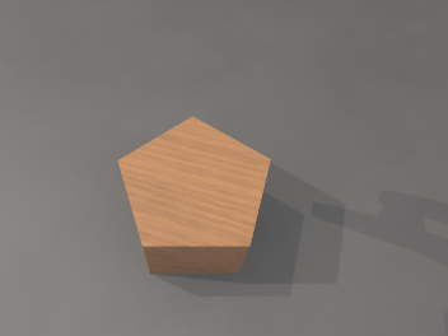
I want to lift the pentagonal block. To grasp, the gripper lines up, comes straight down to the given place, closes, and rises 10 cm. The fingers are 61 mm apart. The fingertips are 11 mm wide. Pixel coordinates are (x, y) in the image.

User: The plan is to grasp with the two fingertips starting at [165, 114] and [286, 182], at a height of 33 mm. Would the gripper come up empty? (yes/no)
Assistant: no
